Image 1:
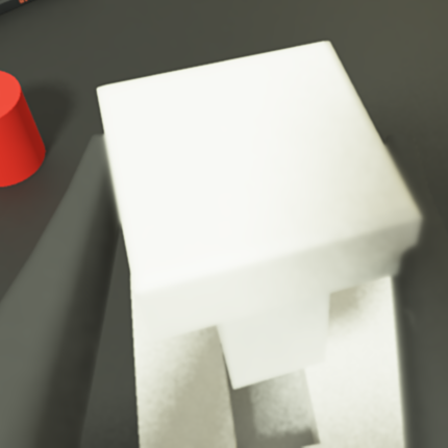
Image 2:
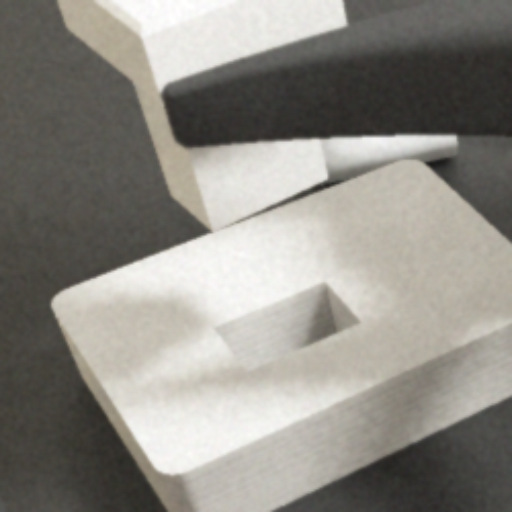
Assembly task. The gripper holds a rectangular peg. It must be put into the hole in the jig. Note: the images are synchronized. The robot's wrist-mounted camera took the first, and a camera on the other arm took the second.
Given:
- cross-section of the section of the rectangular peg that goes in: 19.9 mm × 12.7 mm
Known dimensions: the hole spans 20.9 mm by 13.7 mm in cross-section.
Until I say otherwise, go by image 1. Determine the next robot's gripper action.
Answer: Turn the rectangular peg 6 degrees clockwise, as seen from its tail end. Then guide it straight in.
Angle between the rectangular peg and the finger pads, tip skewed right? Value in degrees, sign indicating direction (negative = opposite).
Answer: 0
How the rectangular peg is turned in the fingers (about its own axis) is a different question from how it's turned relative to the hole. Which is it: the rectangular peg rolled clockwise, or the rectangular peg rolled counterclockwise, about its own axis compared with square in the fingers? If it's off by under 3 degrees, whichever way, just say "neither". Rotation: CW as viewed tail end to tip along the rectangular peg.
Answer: Counterclockwise
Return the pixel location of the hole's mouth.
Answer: (268, 391)
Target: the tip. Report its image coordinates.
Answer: (260, 311)
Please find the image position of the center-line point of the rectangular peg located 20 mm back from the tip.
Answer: (253, 229)
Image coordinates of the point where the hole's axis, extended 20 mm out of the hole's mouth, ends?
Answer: (263, 336)
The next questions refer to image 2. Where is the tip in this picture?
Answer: (249, 186)
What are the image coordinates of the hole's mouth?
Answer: (287, 325)
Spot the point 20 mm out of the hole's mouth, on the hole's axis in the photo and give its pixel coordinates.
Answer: (260, 226)
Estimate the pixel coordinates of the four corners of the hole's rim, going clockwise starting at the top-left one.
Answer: (213, 327), (325, 281), (362, 322), (247, 372)
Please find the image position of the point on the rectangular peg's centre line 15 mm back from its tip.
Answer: (225, 97)
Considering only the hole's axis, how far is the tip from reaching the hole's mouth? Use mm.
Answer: 27.3 mm
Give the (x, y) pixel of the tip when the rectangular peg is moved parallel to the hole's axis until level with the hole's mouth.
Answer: (287, 325)
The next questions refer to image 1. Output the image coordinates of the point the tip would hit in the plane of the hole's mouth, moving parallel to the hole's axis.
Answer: (267, 390)
